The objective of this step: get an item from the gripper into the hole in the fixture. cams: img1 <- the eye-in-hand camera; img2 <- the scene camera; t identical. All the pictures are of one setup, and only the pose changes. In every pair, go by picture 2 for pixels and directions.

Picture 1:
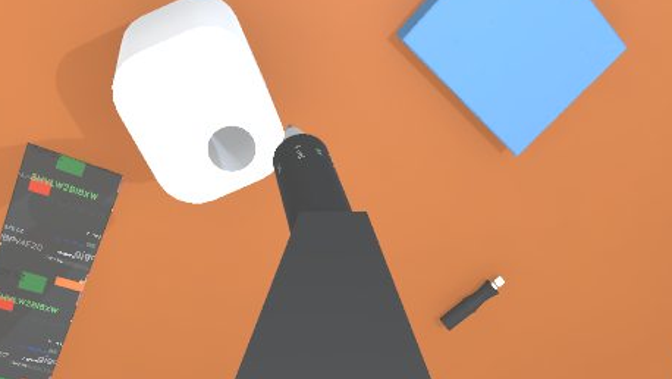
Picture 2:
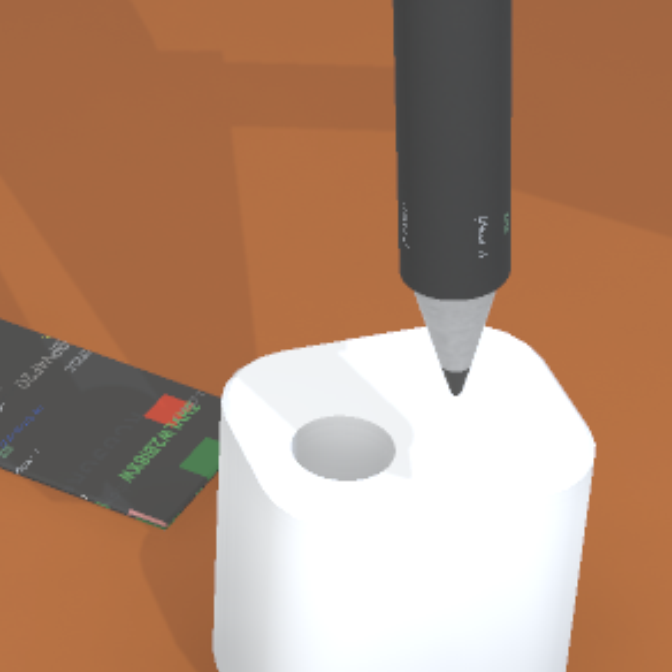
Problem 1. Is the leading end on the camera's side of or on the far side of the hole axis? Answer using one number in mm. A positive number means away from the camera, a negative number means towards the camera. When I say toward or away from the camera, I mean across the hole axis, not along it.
-13.8
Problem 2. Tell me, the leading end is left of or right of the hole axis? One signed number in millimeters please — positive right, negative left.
14.2
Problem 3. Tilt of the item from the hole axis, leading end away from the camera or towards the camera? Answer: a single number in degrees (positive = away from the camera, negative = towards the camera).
0
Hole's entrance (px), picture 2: (343, 447)
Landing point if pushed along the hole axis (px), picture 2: (443, 521)
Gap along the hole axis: 21.4 mm

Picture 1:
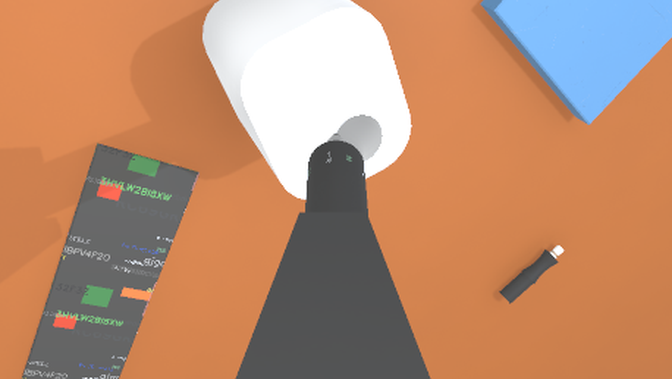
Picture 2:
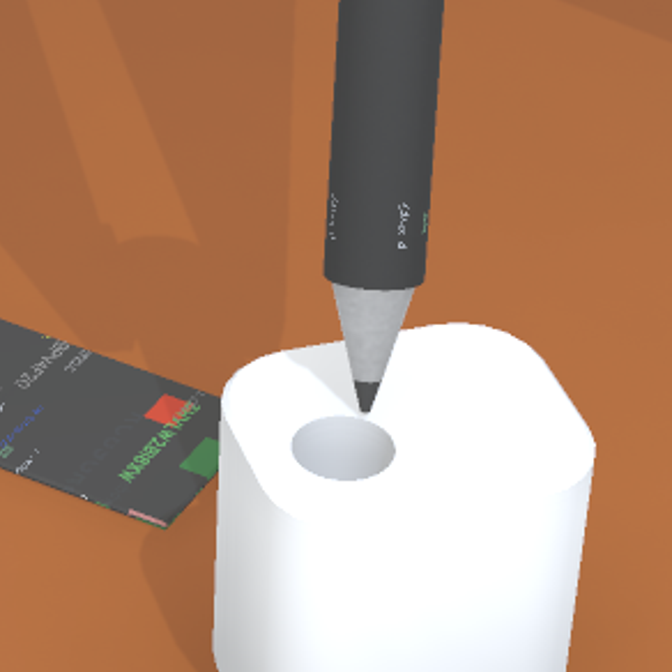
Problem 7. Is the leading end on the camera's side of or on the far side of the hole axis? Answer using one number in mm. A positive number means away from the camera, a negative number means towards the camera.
7.0
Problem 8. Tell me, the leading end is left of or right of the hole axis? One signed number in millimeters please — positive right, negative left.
2.6
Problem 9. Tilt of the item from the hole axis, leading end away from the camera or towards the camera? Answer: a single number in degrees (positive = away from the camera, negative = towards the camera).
-20
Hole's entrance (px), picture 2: (343, 447)
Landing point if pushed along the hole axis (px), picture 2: (364, 417)
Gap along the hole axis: 1.1 mm

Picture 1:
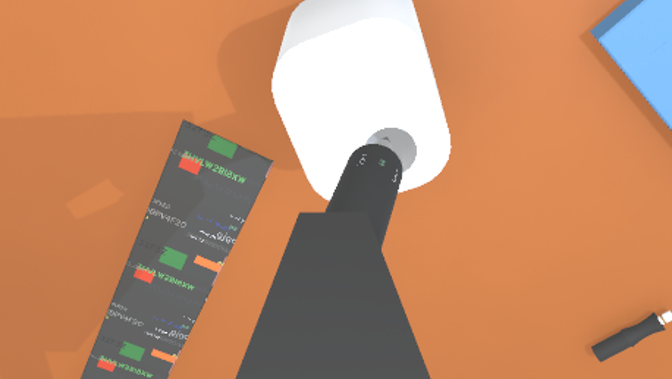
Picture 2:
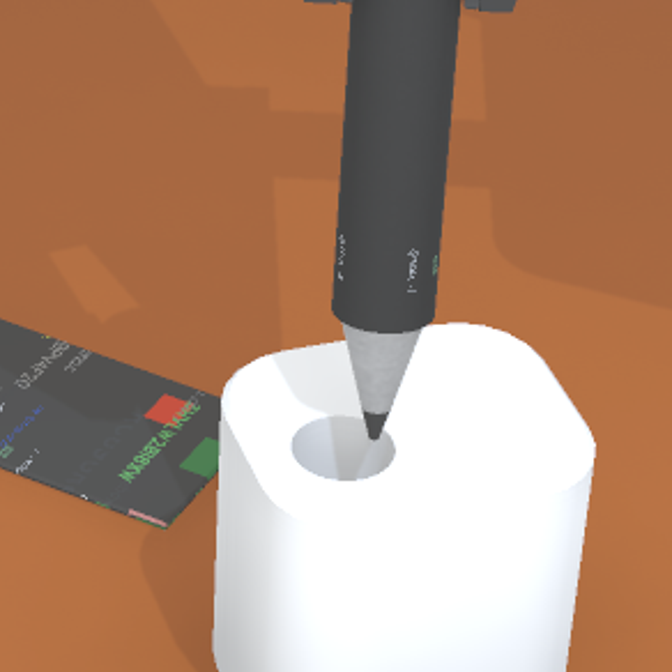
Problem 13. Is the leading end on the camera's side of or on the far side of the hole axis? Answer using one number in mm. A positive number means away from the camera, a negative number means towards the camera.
1.5
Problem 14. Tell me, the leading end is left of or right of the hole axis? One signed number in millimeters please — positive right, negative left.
4.0
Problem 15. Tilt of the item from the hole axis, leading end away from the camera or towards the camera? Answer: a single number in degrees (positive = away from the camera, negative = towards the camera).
-10
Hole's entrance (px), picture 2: (343, 447)
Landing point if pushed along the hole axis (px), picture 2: (373, 443)
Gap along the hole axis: 1.0 mm
